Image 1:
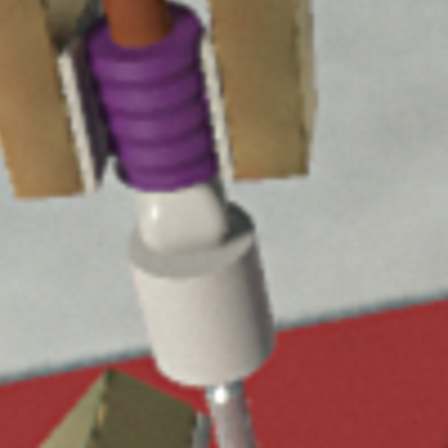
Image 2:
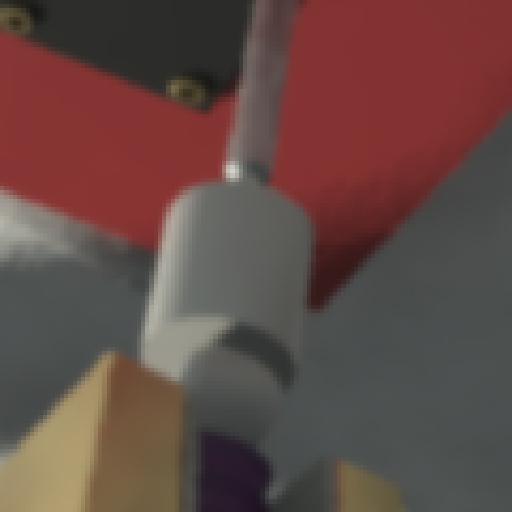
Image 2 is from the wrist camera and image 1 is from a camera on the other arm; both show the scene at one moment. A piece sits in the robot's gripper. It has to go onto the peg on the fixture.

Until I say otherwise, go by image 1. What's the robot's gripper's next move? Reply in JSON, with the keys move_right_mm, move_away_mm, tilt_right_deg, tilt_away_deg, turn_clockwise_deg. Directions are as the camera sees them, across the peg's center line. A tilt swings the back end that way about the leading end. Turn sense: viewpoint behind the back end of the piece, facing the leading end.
{"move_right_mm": -0.1, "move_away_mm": 0.0, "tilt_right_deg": 0, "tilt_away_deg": 0, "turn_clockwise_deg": 0}
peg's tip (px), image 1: [223, 380]
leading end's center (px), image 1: [215, 345]
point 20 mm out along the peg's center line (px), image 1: [196, 264]
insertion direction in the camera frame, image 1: [0.10, 0.75, 0.66]
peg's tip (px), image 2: [247, 181]
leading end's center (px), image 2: [240, 227]
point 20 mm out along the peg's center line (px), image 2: [223, 328]
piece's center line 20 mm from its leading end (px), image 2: [215, 380]
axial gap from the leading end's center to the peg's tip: 6.4 mm
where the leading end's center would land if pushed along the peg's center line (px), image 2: [248, 182]
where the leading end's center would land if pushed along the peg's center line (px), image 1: [224, 380]
